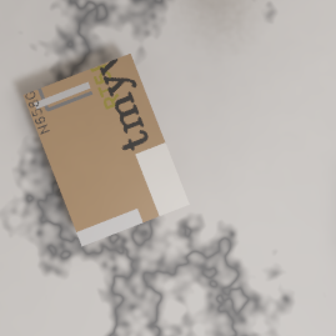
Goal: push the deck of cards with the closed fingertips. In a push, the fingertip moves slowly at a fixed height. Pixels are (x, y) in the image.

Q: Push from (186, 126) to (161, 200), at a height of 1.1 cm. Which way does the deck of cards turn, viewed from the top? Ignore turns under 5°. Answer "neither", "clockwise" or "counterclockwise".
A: clockwise
